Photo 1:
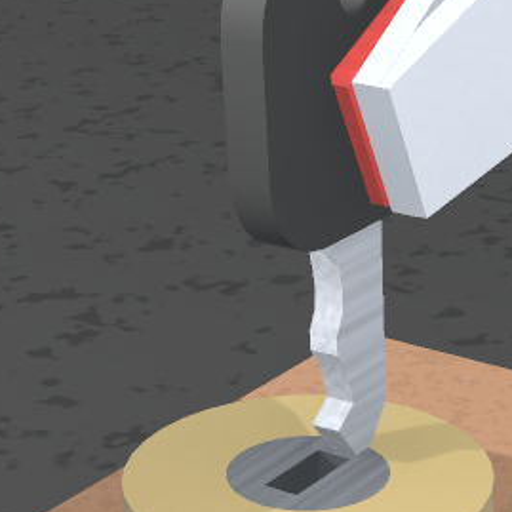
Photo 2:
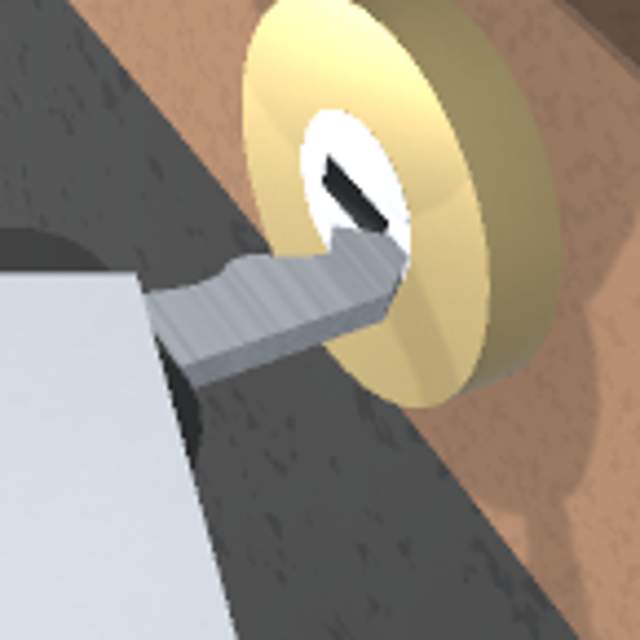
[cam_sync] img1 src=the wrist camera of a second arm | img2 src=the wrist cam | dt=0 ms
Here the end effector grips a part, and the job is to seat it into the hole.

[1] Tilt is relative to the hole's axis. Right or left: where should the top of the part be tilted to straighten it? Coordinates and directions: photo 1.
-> right

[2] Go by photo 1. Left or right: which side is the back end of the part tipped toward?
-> Left

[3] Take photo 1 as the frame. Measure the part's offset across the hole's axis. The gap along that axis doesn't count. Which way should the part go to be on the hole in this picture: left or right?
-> left

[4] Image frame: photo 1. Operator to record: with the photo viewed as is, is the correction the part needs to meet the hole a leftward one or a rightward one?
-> Leftward

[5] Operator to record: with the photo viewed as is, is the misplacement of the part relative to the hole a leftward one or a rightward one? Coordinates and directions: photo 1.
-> Rightward

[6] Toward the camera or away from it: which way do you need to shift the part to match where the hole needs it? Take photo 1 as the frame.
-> Toward

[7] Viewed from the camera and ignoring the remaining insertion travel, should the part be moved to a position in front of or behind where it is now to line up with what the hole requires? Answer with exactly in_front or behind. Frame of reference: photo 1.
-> in_front
